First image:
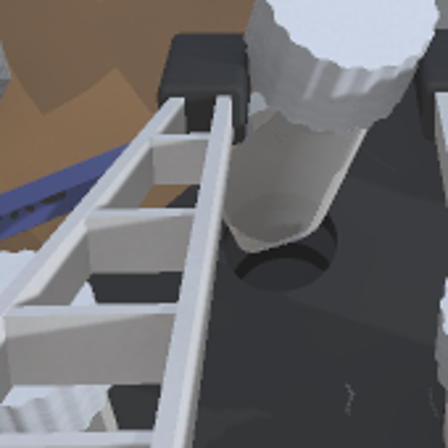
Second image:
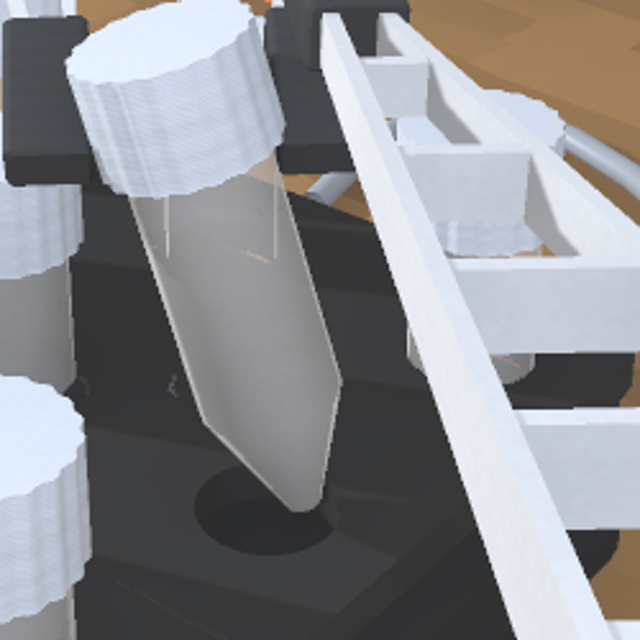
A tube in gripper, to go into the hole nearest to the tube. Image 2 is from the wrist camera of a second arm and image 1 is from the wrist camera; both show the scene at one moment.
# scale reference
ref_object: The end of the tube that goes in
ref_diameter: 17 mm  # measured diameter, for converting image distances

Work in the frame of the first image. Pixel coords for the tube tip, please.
(250, 239)

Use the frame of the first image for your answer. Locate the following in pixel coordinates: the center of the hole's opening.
(280, 240)

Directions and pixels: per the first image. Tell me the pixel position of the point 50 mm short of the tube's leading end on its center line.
(328, 52)

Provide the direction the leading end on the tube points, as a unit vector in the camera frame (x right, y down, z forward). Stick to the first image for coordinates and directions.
[-0.25, 0.54, 0.80]

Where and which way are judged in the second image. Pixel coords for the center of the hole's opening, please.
(266, 507)

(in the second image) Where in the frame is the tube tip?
(303, 500)

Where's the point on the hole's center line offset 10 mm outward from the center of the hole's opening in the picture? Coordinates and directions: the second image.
(265, 437)

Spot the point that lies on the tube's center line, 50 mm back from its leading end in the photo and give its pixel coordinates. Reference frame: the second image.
(188, 134)

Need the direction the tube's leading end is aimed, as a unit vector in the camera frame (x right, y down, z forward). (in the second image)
[0.30, 0.90, 0.33]

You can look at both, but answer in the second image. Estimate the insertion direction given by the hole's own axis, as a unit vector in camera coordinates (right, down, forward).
[0.05, 0.92, 0.38]

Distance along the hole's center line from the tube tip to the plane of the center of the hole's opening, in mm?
1 mm

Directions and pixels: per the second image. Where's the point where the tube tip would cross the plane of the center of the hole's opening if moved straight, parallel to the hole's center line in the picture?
(303, 505)

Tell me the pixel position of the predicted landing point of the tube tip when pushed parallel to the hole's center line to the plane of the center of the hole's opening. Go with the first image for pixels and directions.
(250, 242)

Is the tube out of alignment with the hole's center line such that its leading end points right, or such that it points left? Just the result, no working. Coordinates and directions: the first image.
Left

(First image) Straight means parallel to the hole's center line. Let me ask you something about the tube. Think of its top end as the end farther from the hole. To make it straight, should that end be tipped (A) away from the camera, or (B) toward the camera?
A

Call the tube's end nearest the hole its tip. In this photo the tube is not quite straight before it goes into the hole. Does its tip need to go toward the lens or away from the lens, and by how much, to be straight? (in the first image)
Toward the lens, 3.8°

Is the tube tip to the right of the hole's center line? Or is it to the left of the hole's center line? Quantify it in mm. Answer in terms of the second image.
Right, 4 mm
